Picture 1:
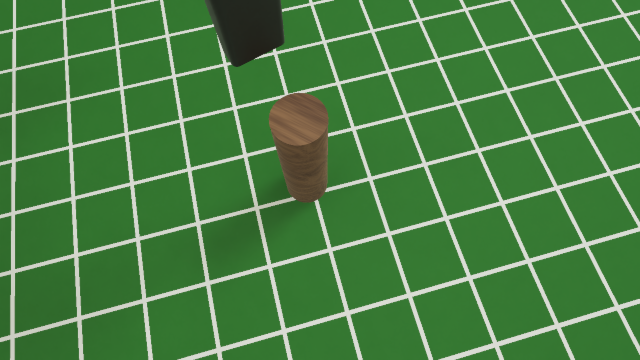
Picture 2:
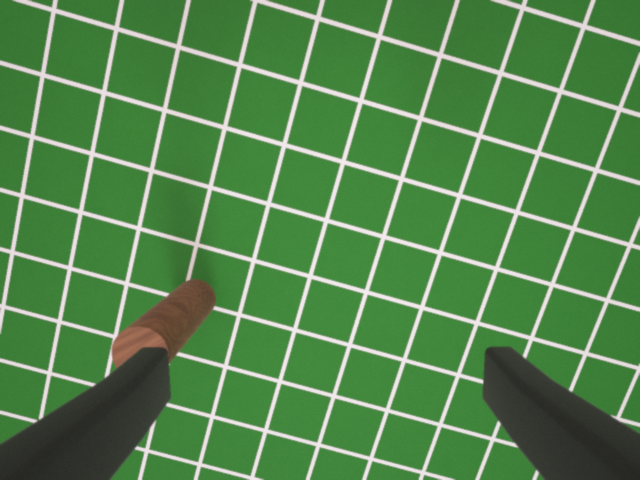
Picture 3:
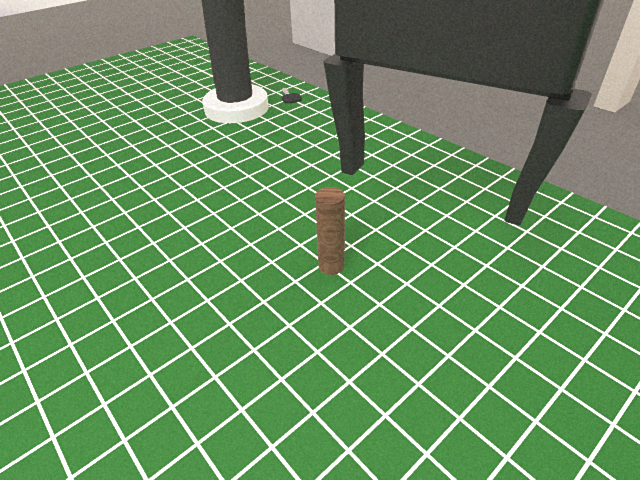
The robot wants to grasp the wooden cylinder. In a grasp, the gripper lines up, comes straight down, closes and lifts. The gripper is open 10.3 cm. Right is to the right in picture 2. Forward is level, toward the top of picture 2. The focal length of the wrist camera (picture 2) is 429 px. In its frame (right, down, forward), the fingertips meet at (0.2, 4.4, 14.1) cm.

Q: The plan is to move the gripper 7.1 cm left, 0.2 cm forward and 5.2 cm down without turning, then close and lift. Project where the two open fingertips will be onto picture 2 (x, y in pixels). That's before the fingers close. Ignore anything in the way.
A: (53, 316) and (281, 316)

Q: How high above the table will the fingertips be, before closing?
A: 5.0 cm

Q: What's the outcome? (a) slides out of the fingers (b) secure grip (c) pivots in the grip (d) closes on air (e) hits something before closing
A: b

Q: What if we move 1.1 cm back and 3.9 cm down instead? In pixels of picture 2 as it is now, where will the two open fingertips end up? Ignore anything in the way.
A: (204, 355) and (447, 355)

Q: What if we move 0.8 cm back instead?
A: (171, 397) and (482, 397)

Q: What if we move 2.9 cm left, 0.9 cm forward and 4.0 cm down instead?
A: (133, 310) and (380, 309)

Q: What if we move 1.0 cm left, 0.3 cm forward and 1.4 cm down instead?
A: (154, 346) and (440, 346)

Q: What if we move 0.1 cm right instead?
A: (173, 374) and (487, 374)

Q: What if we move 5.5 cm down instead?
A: (212, 318) and (439, 317)

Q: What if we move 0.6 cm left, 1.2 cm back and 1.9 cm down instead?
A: (174, 381) and (447, 381)

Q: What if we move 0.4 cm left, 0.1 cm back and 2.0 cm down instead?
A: (177, 352) and (452, 351)
